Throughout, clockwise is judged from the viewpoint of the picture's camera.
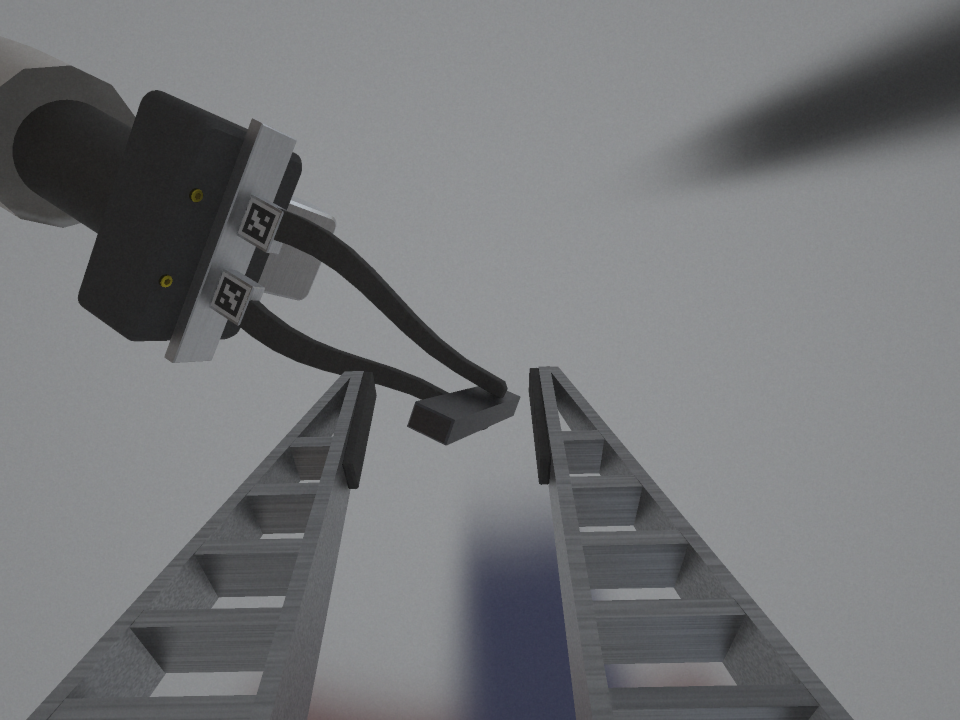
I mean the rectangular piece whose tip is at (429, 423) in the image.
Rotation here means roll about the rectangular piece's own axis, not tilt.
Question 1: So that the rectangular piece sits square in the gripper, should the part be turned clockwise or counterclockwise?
Clockwise
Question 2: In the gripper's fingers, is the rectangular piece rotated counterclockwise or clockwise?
Counterclockwise
